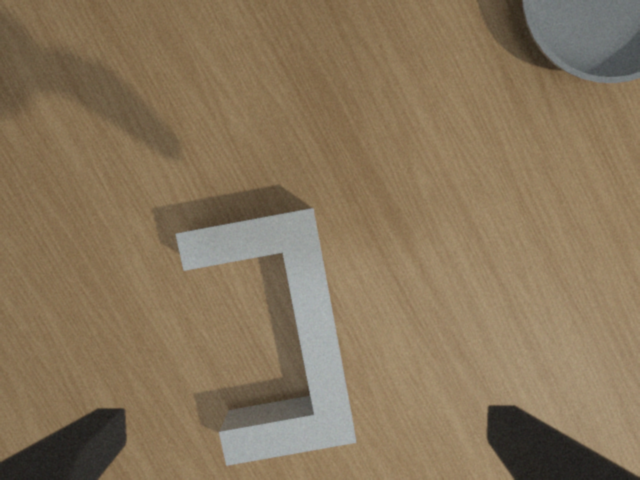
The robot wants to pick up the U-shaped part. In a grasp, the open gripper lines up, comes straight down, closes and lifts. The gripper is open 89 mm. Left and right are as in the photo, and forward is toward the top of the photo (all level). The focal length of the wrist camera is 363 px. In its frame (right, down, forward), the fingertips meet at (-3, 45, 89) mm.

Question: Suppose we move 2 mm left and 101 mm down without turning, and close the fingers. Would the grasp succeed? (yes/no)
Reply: no

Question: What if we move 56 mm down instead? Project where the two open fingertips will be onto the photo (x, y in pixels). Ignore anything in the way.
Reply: (200, 342) and (422, 340)

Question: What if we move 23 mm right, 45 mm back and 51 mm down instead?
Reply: (256, 455) and (480, 453)

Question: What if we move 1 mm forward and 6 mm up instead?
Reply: (111, 436) and (499, 433)

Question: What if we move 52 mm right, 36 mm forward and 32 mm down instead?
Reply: (332, 262) and (603, 260)

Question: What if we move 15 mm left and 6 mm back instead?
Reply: (67, 447) and (426, 444)

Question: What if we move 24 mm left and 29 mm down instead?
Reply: (97, 372) and (371, 370)
